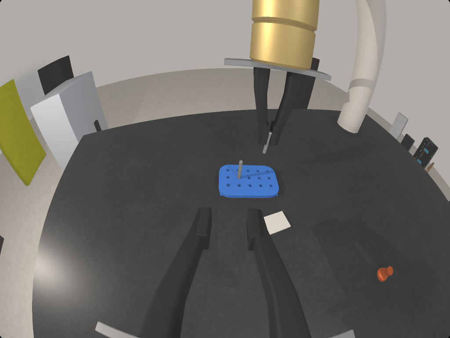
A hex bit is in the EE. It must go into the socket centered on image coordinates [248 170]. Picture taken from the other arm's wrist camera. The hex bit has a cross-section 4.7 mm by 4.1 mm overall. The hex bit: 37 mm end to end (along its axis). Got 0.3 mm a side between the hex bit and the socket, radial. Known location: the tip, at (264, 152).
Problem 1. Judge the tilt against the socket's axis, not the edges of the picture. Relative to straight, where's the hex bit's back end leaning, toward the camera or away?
It's leaning toward the camera.

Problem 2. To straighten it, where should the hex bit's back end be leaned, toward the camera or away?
It should be leaned away from the camera.

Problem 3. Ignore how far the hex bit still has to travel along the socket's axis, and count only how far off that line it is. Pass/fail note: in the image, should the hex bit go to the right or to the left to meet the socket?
To the left

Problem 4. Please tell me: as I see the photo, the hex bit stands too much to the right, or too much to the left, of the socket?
Too much to the right

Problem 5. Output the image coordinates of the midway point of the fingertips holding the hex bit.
(267, 141)

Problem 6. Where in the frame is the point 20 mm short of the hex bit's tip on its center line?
(267, 142)

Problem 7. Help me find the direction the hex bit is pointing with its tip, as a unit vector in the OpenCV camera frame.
[-0.06, 0.62, 0.78]

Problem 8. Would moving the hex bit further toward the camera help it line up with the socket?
Yes

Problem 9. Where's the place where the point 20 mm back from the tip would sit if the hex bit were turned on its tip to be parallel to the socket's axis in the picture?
(266, 140)

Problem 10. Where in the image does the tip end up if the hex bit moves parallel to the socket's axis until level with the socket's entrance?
(260, 168)

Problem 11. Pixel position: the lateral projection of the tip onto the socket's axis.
(251, 154)
